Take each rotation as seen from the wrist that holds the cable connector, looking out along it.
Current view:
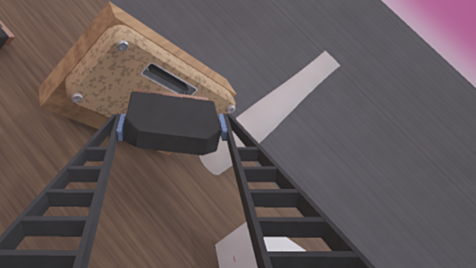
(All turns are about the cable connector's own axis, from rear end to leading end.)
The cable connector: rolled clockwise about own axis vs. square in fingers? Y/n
Yes

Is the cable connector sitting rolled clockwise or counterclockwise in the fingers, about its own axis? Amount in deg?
Clockwise, 8 degrees
